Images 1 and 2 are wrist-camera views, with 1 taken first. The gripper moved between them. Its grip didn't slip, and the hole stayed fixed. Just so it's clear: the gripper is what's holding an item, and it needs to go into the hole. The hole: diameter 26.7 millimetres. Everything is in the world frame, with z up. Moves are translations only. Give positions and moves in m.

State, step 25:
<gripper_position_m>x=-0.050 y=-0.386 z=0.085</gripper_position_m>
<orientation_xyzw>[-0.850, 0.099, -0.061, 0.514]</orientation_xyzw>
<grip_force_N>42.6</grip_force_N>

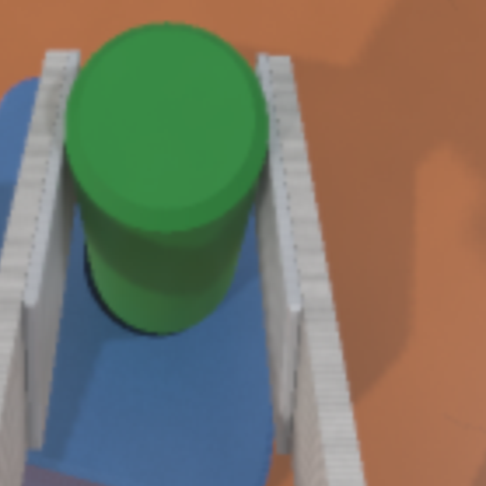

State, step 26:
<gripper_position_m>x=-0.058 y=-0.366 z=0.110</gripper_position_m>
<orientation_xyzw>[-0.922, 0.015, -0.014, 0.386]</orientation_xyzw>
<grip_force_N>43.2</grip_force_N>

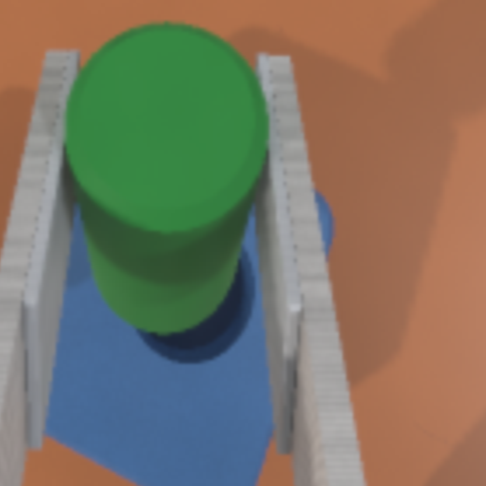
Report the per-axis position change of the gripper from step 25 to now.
x=-0.008 y=0.020 z=0.025

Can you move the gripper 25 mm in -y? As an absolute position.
x=-0.058 y=-0.391 z=0.110
